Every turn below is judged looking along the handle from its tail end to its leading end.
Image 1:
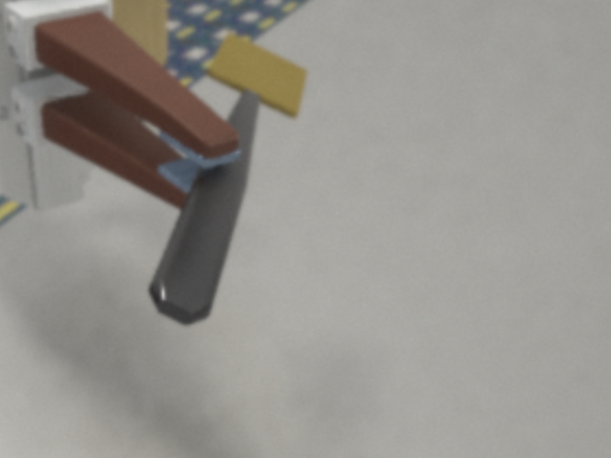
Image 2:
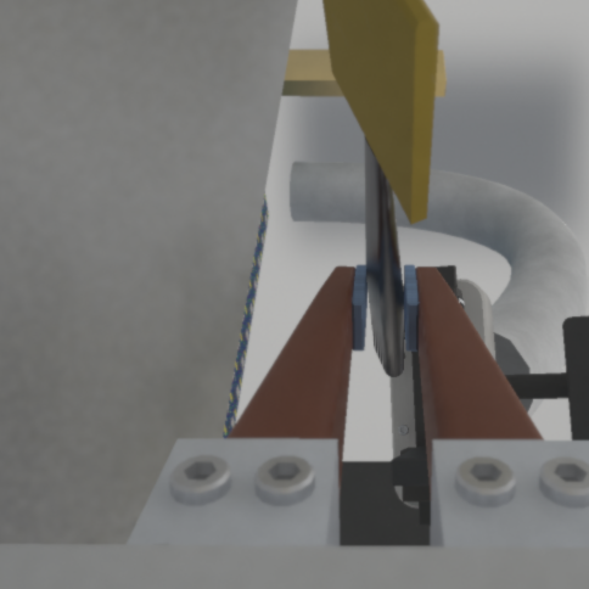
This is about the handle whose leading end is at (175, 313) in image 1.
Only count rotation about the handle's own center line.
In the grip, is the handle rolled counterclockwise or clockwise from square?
counterclockwise

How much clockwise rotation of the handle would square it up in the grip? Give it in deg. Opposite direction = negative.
+24
